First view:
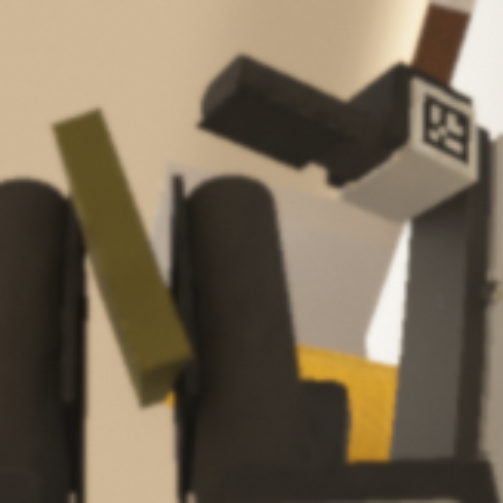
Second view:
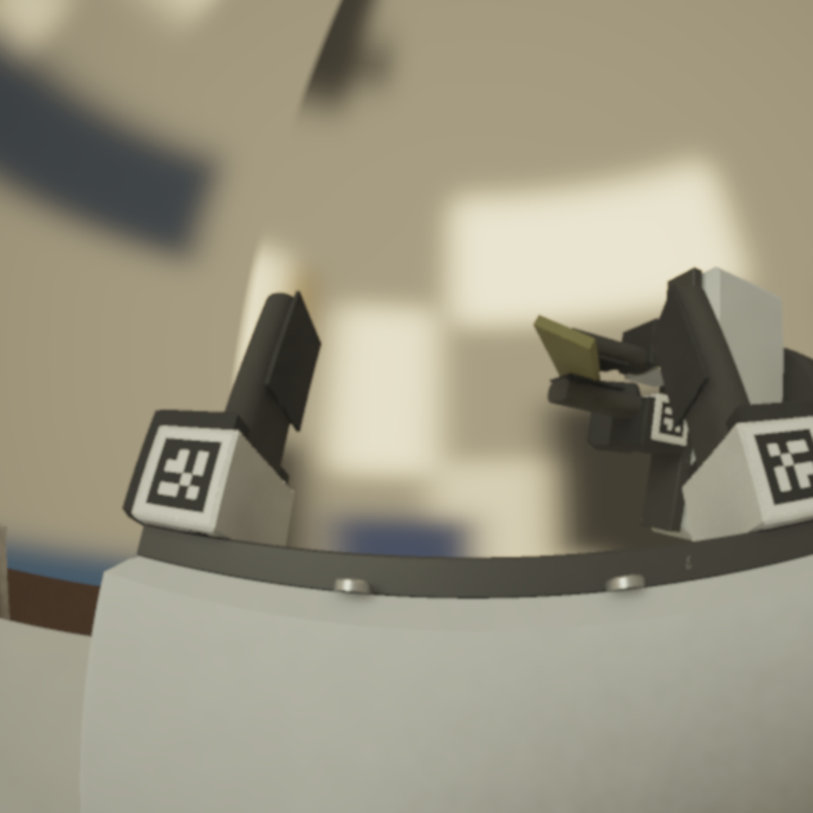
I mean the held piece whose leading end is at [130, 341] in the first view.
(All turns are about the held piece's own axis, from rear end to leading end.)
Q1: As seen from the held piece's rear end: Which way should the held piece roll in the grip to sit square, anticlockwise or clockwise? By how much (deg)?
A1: 19° clockwise
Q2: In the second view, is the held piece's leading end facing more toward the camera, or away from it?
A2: Toward
